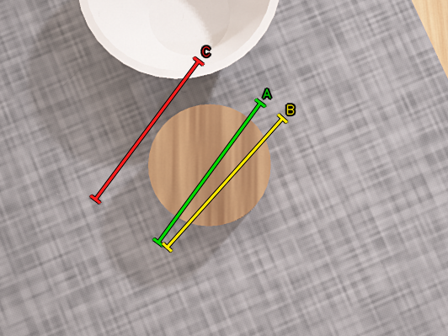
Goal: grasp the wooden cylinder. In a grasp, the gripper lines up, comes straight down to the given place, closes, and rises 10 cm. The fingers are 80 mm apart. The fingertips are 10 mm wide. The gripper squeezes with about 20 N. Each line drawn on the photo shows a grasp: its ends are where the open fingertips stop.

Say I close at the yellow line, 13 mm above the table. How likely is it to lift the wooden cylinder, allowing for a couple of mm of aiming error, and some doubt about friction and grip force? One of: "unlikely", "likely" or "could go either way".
likely
